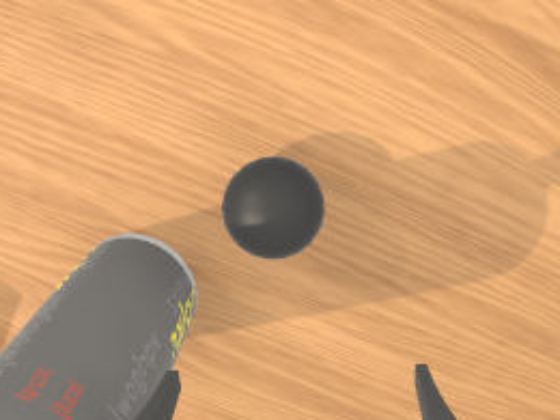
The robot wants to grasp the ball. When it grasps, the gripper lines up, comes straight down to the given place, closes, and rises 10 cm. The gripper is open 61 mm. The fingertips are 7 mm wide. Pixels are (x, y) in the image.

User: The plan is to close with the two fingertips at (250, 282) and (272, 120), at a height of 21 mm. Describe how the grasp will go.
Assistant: It's held firmly, and lifts cleanly.
